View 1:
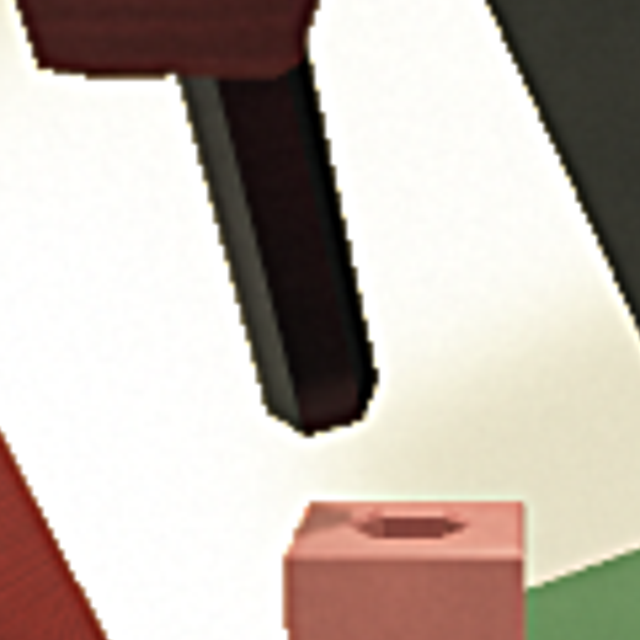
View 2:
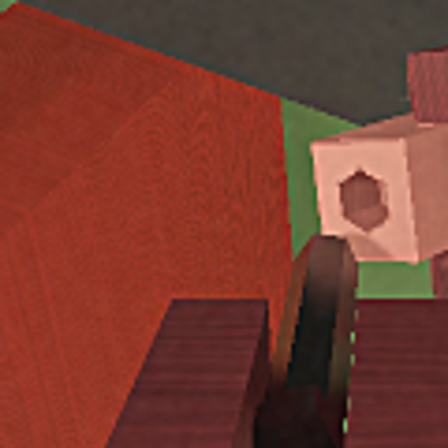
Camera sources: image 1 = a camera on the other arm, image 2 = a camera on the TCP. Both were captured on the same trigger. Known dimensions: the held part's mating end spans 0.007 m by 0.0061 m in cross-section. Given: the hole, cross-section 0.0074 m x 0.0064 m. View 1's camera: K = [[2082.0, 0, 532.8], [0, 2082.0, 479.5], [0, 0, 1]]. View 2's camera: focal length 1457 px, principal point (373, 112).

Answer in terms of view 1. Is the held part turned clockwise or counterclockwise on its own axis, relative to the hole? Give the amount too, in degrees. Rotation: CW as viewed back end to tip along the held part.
Counterclockwise, 15°
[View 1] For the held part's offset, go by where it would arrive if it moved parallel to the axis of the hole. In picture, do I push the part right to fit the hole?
Yes
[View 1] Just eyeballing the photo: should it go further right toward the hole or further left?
It should go further right.
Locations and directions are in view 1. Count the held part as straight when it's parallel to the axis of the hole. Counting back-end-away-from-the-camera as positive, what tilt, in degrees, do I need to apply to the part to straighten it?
32 degrees
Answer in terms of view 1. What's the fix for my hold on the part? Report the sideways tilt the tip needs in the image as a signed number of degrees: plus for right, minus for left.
-8°
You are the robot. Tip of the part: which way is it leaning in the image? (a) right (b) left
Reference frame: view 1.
a
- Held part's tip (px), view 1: (324, 402)
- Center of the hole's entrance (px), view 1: (410, 522)
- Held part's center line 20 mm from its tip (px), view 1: (257, 122)
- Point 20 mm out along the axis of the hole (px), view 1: (405, 184)
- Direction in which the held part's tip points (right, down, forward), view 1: [0.10, 0.70, 0.70]
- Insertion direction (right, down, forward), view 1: [0.00, 0.98, 0.22]
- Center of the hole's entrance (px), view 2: (361, 201)
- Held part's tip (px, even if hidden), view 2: (327, 260)
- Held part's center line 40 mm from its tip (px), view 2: (303, 414)
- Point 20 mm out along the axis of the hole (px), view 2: (249, 242)
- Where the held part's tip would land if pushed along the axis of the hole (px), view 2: (364, 245)
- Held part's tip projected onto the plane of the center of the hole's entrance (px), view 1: (326, 521)
